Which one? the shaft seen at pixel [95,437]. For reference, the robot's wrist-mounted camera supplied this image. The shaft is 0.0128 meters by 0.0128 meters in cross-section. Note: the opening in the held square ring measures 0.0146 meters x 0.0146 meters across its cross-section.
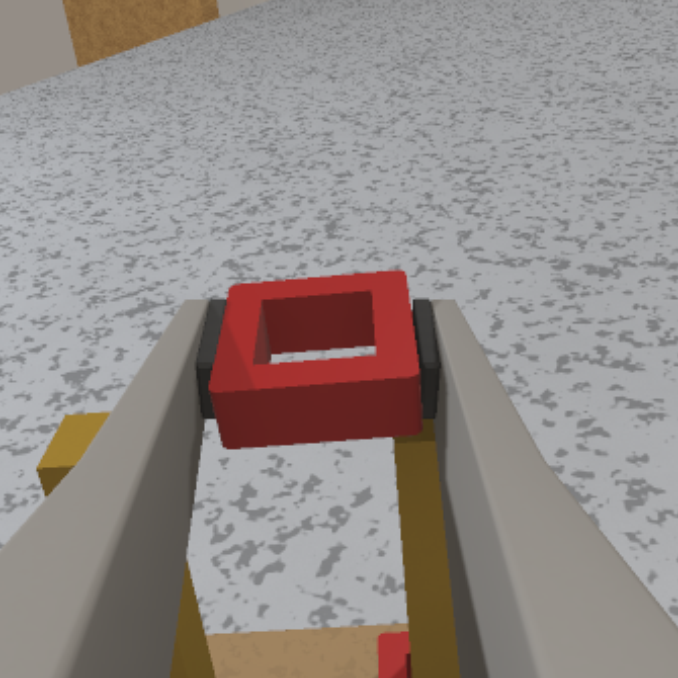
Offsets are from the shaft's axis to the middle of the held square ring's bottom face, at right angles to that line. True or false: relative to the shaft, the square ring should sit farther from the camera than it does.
True
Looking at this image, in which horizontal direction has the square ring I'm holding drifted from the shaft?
To the right.
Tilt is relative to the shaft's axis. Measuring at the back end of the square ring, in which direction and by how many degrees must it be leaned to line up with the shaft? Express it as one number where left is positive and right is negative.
-2°
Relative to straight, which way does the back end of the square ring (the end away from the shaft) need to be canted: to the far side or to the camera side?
Far side
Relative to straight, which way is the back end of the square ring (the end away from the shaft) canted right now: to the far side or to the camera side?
Camera side
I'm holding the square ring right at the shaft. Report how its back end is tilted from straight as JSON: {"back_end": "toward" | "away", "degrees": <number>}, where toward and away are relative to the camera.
{"back_end": "toward", "degrees": 6}
